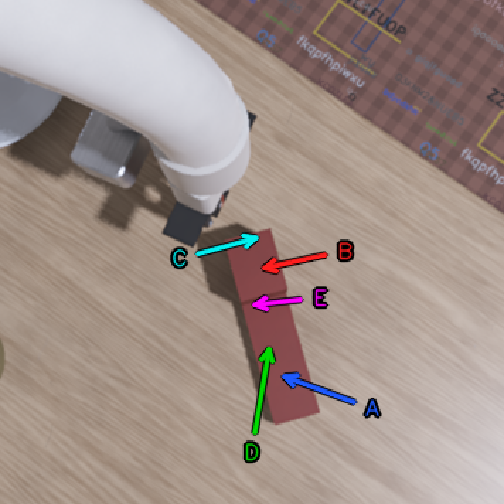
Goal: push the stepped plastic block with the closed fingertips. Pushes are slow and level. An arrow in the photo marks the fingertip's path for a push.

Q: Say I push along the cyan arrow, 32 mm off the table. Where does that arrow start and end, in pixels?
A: From [198, 253] to [255, 238]

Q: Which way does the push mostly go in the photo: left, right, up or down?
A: right

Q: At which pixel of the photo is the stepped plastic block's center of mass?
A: [265, 305]

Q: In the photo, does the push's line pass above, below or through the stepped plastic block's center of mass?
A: Above it

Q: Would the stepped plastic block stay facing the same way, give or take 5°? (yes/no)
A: no
